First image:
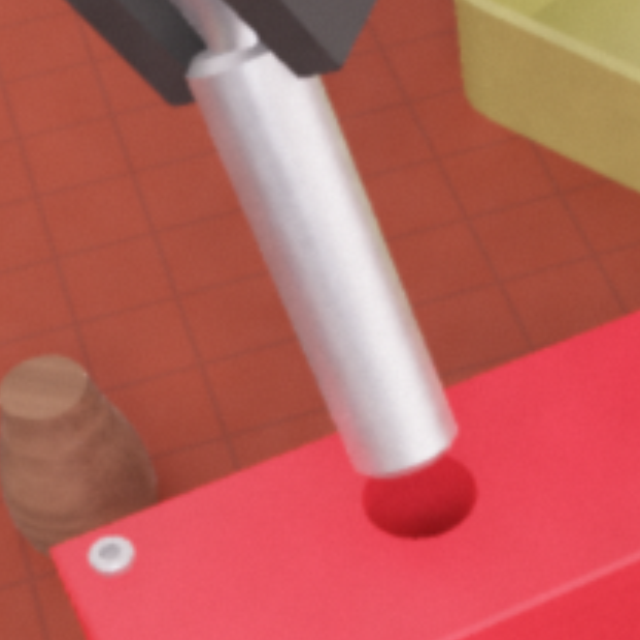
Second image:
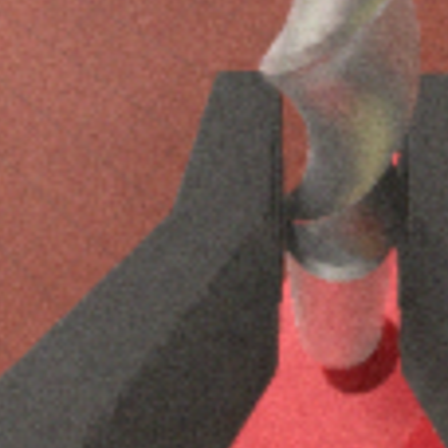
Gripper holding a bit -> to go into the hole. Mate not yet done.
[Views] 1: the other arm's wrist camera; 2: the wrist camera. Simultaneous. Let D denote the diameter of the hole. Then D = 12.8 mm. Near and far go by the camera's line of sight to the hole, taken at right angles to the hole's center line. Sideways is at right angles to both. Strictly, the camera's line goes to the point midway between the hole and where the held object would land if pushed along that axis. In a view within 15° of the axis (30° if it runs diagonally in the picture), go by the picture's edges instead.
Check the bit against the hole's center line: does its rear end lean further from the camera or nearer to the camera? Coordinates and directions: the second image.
Nearer
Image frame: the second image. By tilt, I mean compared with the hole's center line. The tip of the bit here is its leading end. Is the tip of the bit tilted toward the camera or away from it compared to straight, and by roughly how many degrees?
Away from the camera, 28°
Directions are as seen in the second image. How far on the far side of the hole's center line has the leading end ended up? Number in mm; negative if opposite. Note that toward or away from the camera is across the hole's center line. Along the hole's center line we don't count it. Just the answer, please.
1
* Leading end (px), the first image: (409, 456)
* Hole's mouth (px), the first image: (419, 495)
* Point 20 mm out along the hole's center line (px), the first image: (398, 362)
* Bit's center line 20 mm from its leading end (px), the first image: (337, 281)
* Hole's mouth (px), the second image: (360, 352)
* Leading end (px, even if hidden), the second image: (338, 327)
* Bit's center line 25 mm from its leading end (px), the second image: (339, 275)
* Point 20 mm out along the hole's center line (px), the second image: (294, 290)
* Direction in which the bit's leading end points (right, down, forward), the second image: [0.00, 0.36, 0.93]
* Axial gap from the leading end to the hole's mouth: 7 mm
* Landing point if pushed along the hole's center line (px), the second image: (360, 347)
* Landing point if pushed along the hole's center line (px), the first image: (416, 500)
